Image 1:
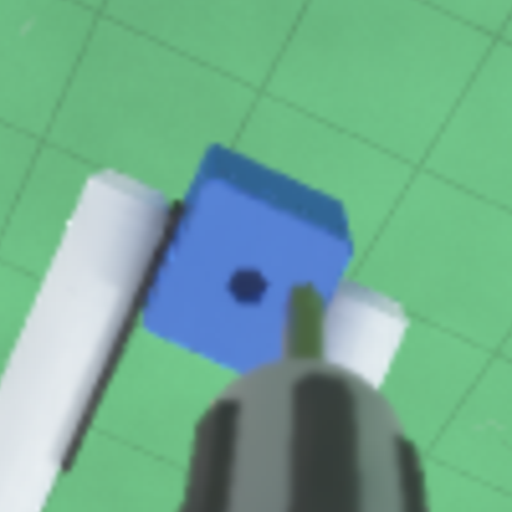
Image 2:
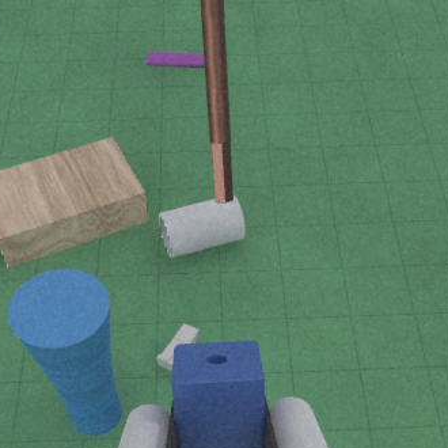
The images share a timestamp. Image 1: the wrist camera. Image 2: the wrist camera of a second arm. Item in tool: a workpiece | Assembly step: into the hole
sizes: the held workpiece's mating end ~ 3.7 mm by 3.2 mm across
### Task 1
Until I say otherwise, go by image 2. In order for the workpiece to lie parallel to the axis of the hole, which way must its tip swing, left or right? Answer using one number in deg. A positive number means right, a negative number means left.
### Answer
-1
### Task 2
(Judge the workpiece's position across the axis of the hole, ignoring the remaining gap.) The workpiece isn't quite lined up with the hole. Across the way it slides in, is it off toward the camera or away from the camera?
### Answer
away
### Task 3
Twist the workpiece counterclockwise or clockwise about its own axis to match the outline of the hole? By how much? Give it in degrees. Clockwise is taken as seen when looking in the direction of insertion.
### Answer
Can't tell exactly from this view: somewhere between 23 degrees clockwise and 8 degrees counterclockwise. A closer look or another angle would help.
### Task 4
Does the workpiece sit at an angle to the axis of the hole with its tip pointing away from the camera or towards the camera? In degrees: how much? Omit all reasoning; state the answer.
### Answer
away, 1 degree
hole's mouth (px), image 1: [247, 286]
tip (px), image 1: [304, 300]
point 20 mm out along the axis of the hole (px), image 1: [248, 328]
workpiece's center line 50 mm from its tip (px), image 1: [300, 451]
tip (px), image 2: [224, 200]
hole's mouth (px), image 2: [216, 359]
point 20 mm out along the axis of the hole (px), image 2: [211, 257]
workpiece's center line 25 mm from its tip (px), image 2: [214, 42]
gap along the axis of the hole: 28 mm
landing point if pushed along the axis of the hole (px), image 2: [229, 345]
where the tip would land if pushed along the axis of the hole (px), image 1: [297, 242]
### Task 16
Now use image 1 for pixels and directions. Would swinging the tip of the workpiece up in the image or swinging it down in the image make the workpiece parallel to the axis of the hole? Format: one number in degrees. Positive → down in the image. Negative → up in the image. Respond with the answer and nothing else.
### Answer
1
